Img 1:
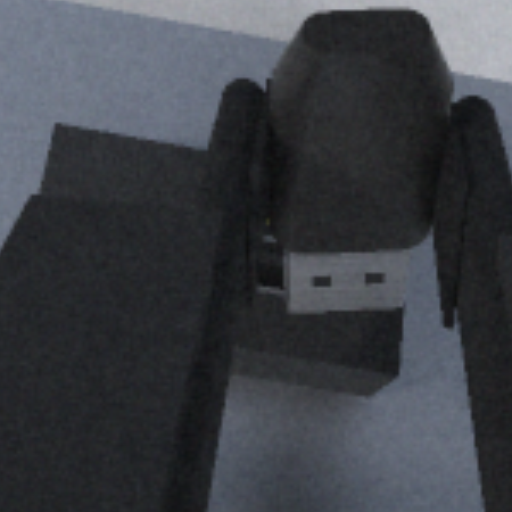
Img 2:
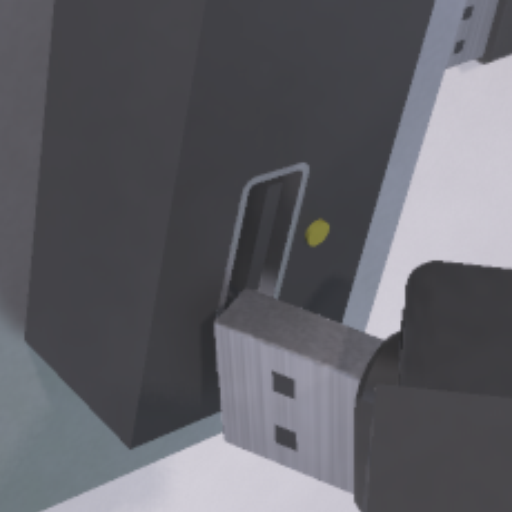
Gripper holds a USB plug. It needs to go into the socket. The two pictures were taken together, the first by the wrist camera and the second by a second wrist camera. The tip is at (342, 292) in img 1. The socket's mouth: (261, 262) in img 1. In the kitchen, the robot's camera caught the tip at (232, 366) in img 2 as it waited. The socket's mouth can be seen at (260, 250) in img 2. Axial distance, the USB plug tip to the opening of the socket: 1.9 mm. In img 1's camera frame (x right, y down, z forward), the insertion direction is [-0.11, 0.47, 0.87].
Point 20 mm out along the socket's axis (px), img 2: (452, 426)

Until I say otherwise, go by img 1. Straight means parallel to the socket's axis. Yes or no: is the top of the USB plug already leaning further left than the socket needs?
yes

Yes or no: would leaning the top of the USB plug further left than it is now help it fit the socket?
no

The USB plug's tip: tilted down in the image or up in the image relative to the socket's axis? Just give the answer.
Down

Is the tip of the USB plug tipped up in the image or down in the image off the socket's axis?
Down
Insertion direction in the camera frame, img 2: [-0.67, -0.66, 0.33]

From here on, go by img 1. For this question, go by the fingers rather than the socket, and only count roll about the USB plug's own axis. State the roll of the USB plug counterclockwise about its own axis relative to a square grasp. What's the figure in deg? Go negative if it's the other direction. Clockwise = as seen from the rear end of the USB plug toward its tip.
9
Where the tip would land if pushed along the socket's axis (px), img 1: (338, 297)
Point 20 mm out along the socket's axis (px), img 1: (294, 205)
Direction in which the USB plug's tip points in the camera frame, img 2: [-0.89, -0.38, 0.25]
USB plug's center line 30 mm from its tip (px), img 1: (360, 98)
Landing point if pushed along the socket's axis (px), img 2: (217, 350)

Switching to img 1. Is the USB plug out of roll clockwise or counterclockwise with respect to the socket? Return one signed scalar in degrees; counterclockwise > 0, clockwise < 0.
10
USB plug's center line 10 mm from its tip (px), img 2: (352, 413)

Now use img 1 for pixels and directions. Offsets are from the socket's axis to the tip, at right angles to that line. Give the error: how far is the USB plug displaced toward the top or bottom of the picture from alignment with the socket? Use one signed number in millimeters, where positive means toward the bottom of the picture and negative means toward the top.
+3.4 mm

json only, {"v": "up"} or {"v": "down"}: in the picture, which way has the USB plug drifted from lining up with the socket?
{"v": "down"}

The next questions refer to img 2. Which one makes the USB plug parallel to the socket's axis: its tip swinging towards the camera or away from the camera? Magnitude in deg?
Away, 5°
